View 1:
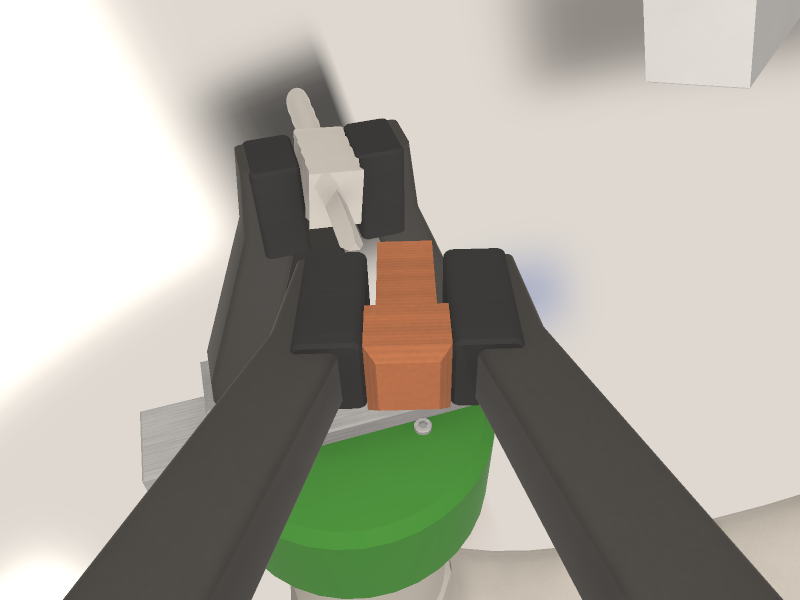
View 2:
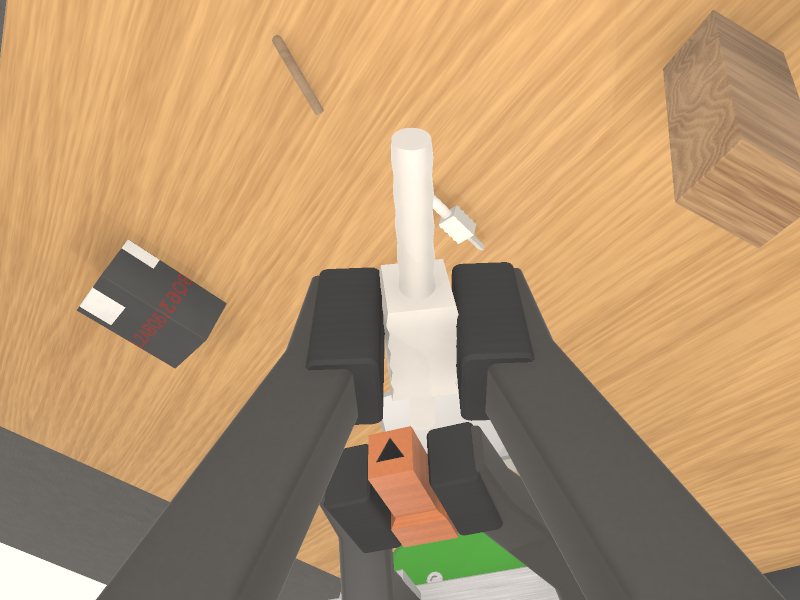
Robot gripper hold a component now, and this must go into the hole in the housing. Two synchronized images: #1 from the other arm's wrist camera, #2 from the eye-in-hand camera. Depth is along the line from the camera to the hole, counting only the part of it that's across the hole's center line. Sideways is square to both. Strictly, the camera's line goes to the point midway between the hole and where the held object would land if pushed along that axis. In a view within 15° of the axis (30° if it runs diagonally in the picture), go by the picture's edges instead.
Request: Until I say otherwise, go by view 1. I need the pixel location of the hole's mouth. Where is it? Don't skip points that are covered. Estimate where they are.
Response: (405, 265)

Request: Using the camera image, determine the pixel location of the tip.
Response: (355, 247)

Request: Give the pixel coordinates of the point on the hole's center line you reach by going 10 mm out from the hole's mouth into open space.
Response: (404, 230)

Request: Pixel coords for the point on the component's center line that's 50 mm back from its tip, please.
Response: (300, 110)

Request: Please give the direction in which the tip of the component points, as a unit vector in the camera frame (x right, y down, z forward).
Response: [0.30, 0.68, -0.67]

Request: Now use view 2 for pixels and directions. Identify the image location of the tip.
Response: (422, 427)

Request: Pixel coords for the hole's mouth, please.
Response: (390, 451)

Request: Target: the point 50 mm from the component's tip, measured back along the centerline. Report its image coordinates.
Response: (412, 171)

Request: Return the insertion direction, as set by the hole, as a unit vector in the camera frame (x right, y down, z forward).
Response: [0.32, 0.68, 0.66]

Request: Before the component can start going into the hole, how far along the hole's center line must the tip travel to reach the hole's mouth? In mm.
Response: 7.7 mm

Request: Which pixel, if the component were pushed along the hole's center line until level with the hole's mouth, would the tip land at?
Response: (434, 450)

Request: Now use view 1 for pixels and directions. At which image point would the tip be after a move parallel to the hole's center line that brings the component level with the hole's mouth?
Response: (353, 274)

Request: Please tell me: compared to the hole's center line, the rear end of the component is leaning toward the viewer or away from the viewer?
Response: toward

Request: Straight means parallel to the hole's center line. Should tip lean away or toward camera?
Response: toward

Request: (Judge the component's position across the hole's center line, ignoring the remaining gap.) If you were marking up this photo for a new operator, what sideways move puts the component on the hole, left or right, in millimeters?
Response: Right, 8.6 mm

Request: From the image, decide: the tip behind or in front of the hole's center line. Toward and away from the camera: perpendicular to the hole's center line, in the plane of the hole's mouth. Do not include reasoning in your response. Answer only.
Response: behind

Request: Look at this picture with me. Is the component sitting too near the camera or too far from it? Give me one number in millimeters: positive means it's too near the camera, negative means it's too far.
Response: -2.3 mm

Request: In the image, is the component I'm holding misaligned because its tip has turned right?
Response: Yes

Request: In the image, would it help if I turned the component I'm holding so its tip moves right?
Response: No

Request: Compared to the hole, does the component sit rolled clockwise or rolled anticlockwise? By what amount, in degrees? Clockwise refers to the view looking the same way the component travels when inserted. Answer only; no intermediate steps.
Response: anticlockwise, 6°
